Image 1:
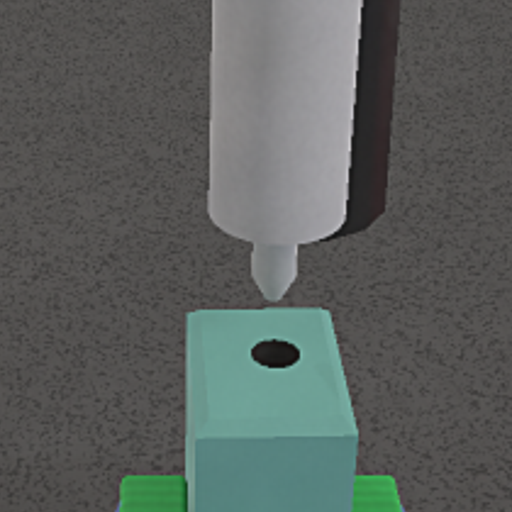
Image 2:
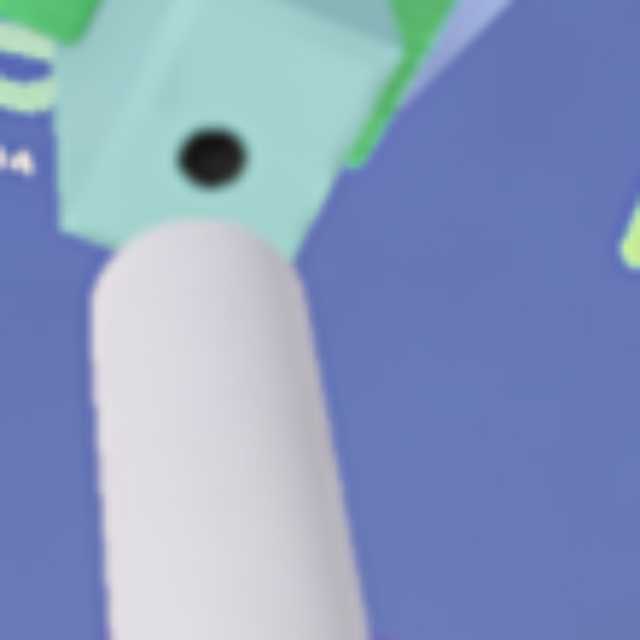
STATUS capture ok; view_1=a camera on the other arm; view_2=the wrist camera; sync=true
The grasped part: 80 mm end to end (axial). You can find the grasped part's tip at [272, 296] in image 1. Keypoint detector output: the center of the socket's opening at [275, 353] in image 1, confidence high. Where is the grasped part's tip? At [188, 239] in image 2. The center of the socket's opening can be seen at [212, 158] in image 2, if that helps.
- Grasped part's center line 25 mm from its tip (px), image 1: [285, 31]
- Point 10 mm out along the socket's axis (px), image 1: [280, 256]
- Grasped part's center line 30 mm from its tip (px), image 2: [225, 526]
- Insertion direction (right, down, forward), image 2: [-0.04, -0.45, 0.89]
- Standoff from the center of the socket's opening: 3.5 mm
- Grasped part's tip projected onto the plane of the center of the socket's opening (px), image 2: [185, 211]
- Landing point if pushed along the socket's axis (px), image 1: [271, 329]
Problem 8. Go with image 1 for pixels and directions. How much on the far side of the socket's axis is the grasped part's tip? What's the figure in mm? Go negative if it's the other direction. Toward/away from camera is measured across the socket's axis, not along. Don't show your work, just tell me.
3.7
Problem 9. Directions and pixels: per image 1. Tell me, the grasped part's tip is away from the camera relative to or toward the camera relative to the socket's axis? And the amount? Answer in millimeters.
Away, 3.7 mm
